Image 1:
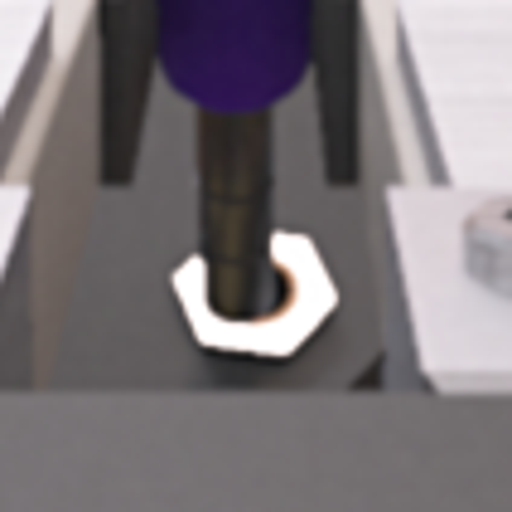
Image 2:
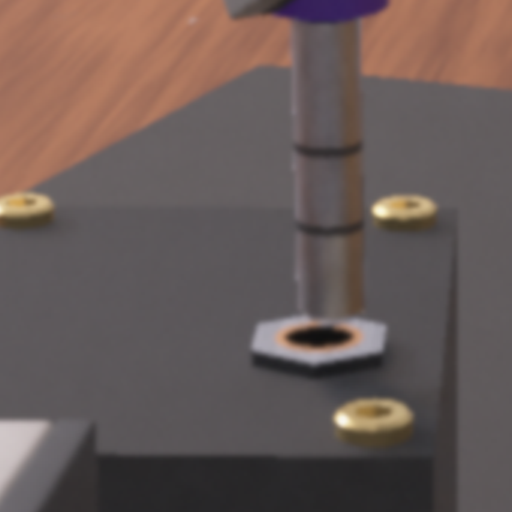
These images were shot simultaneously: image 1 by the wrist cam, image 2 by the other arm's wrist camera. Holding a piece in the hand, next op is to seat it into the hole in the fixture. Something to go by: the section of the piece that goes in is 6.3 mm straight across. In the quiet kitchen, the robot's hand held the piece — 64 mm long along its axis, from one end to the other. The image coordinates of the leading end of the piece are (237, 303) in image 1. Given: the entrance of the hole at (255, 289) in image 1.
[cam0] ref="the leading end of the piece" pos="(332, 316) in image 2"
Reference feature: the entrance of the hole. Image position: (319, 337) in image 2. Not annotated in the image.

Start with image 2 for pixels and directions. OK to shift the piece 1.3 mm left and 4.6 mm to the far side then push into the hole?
Yes. It's already straight, so go ahead.
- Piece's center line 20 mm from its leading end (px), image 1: (235, 144)
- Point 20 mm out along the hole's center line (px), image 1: (259, 131)
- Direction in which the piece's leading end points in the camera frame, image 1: [0.00, 0.76, 0.65]
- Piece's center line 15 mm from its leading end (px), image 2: (328, 163)
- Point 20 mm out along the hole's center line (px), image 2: (315, 134)
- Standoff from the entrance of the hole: 3.6 mm
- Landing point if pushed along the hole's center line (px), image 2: (332, 353)
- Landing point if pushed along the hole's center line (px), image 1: (237, 330)
